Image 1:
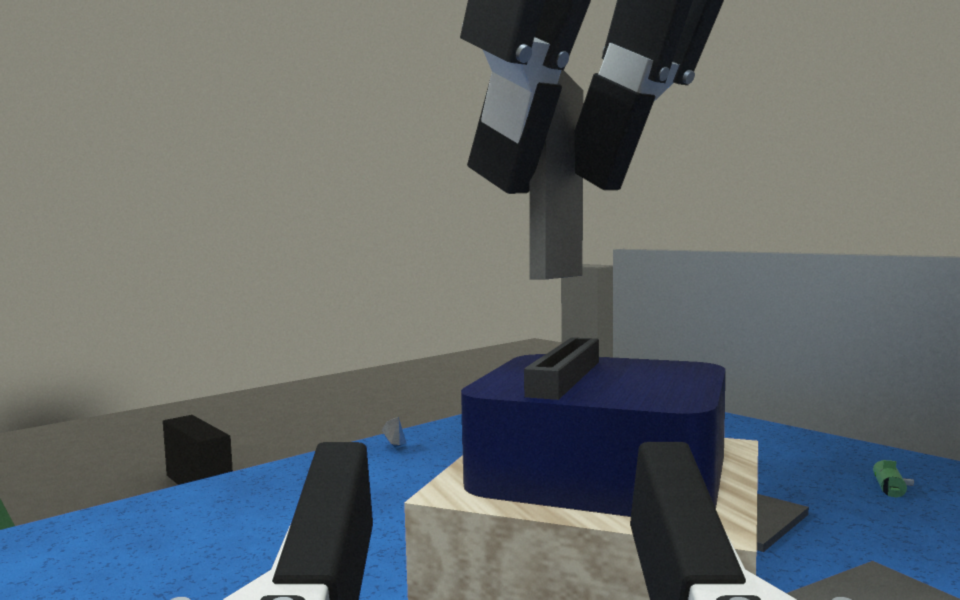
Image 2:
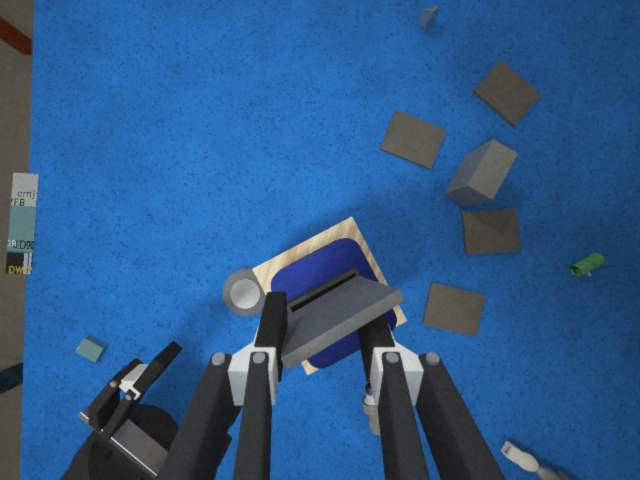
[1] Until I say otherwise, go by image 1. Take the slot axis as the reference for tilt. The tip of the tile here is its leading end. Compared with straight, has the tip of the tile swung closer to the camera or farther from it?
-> closer
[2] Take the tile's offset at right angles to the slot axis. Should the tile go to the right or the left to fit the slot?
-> It should go to the right.
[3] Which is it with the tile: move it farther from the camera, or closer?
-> Move it farther from the camera, 1 mm.
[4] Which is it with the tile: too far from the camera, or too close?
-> Too close to the camera, 1 mm.
